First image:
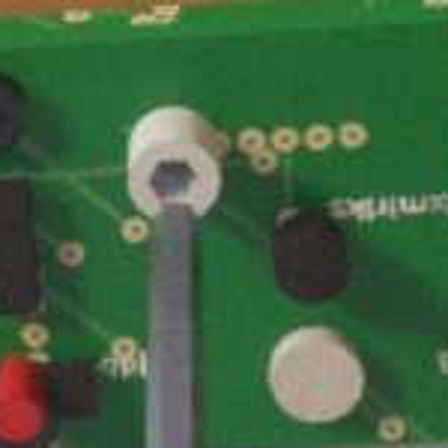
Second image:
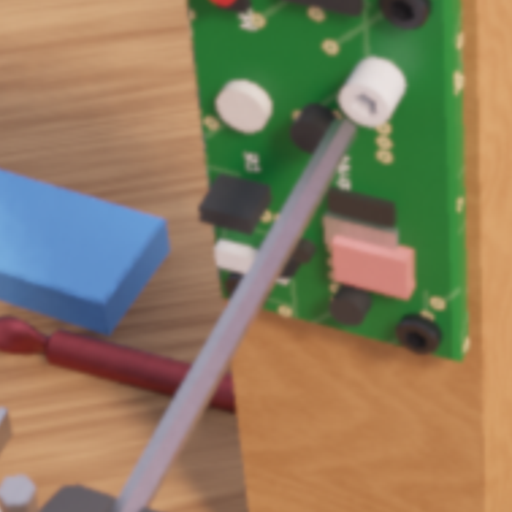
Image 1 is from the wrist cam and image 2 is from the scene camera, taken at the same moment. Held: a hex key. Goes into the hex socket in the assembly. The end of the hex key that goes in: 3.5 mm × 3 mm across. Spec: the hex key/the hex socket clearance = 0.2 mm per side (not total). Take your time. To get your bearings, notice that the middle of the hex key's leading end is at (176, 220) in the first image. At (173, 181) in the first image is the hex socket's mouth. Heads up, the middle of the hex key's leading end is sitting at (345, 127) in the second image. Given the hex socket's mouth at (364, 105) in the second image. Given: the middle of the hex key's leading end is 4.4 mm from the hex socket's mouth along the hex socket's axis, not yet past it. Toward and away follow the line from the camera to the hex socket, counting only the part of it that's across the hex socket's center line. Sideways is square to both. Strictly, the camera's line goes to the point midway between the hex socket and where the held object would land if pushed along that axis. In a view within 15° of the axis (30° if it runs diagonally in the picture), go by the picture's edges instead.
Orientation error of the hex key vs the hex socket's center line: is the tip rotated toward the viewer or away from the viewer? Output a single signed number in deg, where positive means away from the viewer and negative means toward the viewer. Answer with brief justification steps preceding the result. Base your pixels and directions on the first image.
If it were straight, the hex key would be seen about 29° from end-on
It's seen about 28° from end-on
Its back end leans 29 - 28 = 1° toward the viewer, so its tip points away from the viewer
Answer: +1
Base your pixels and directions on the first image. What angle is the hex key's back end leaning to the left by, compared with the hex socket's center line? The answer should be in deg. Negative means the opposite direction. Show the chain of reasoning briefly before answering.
Tip at (176, 220)
20 mm back along its center line: (176, 379)
If it were straight, that would be at (173, 384)
The difference has a component of 3.2 px to the right
At about 16.5 px/mm, that's 3.2 / 16.5 = 0.2 mm
Its back end leans asin(0.2 / 20) = 1° that way, so its tip points to the left
Answer: -1
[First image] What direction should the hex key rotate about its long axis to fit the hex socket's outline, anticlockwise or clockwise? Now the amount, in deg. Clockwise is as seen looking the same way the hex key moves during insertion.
4° anticlockwise
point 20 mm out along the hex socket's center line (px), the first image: (169, 334)
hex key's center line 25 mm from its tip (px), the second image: (265, 268)
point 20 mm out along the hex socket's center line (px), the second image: (300, 211)
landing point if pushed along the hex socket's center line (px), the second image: (359, 105)
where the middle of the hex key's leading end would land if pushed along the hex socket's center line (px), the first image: (177, 190)
